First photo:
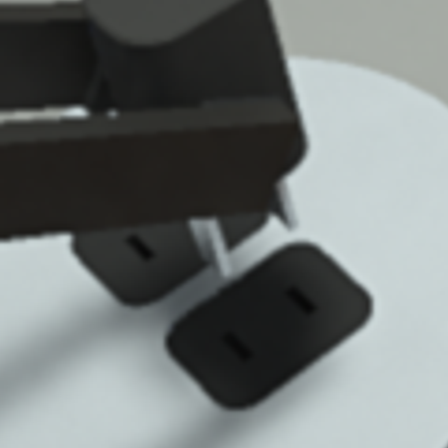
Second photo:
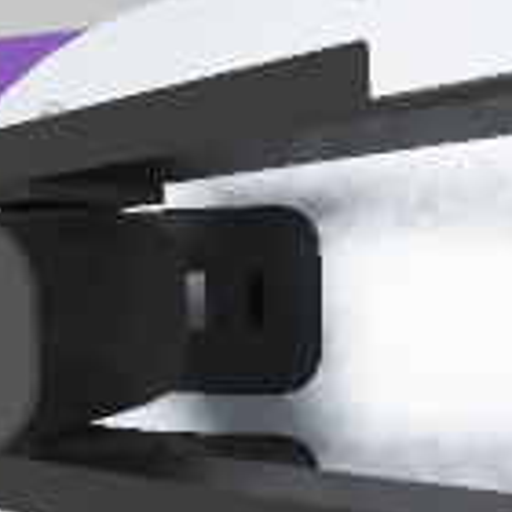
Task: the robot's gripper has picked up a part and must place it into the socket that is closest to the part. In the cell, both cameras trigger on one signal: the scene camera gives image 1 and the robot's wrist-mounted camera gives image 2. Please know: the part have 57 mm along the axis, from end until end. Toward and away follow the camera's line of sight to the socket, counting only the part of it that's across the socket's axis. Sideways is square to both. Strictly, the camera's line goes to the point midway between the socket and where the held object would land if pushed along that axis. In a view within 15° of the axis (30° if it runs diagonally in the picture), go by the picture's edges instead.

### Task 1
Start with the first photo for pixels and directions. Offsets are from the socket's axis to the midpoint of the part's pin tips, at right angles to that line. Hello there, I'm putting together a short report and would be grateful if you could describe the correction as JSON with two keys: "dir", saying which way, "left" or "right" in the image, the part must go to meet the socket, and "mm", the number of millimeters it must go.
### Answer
{"dir": "left", "mm": 1.0}

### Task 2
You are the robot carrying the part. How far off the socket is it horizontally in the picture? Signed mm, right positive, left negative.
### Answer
+1.0 mm

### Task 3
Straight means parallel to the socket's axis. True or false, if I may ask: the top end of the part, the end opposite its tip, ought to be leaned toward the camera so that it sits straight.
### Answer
True

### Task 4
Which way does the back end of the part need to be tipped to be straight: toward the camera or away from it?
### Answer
The back end needs to be tipped toward the camera.

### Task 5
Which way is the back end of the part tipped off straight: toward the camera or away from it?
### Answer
The back end is tipped away from the camera.
